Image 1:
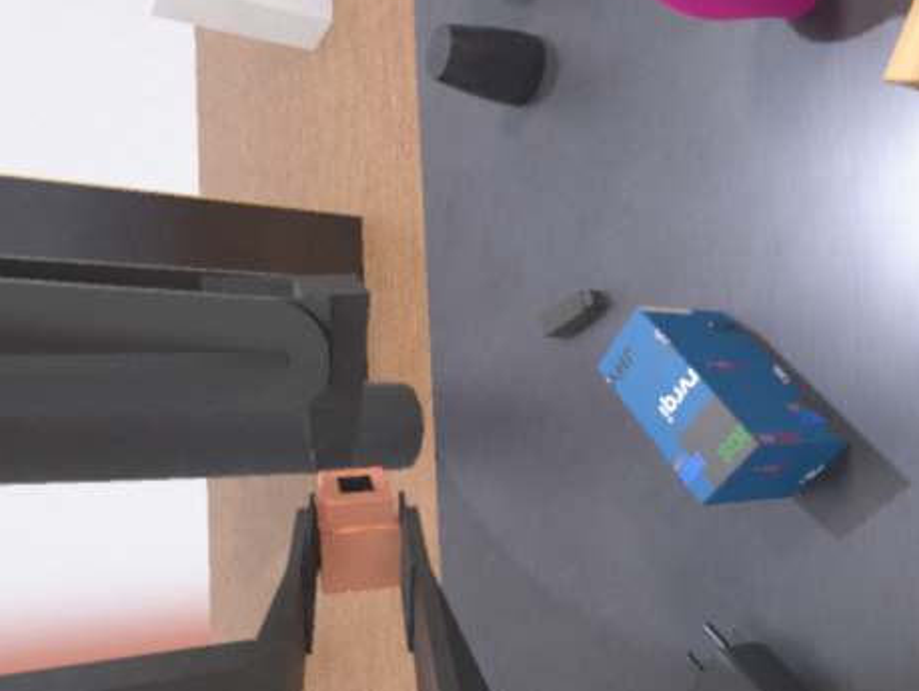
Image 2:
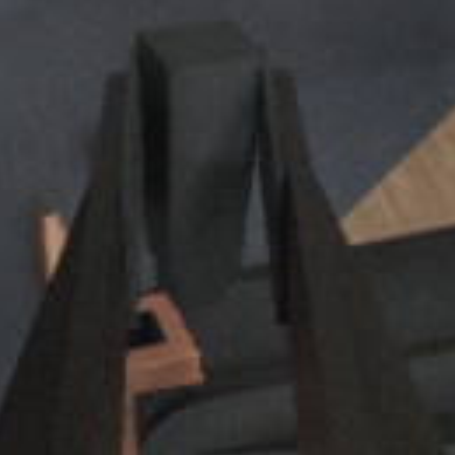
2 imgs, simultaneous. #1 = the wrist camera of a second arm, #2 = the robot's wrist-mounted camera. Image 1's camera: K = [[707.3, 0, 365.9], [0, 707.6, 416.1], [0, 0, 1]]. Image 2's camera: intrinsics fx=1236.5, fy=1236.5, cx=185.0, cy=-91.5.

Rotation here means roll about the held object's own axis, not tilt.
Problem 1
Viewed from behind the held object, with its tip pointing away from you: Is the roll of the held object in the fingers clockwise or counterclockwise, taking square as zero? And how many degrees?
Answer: 22° counterclockwise
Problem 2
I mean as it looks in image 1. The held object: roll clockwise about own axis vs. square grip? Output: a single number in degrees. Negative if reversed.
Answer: -22
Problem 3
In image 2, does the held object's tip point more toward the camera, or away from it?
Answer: Away
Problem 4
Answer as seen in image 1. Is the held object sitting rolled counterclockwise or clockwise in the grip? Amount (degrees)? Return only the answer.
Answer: 22° counterclockwise
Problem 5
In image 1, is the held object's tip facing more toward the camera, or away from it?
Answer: Away
